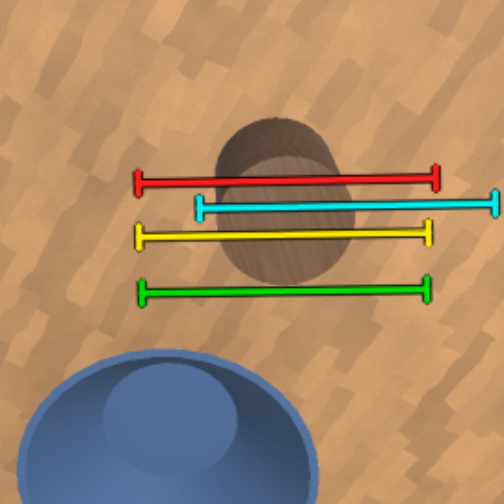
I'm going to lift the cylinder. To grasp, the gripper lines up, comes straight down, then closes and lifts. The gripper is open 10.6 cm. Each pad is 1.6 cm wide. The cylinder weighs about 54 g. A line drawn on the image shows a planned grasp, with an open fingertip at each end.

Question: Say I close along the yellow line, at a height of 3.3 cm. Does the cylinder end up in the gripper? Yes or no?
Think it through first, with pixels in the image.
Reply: Open fingertips: (139, 237) and (428, 232)
Way in: clear.
The fingers overlap it by 1.9 cm from their tips.
Width at the pads: 4.6 cm
Once gripped, the pads press on it about 5° from head-on.
Weight: about 54 g
Center of mass: (279, 198), 1.2 cm horizontally from the middle of where it's gripped
The pads can hold that.
Answer: Yes
